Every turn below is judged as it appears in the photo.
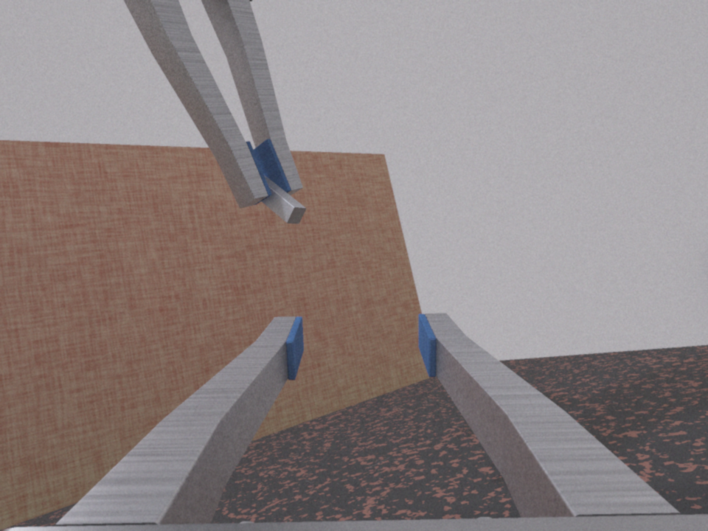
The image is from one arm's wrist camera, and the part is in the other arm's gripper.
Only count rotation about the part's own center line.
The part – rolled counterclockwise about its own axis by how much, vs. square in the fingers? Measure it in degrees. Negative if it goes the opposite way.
-14.9

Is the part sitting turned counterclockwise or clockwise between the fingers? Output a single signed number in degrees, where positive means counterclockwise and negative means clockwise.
-14.9
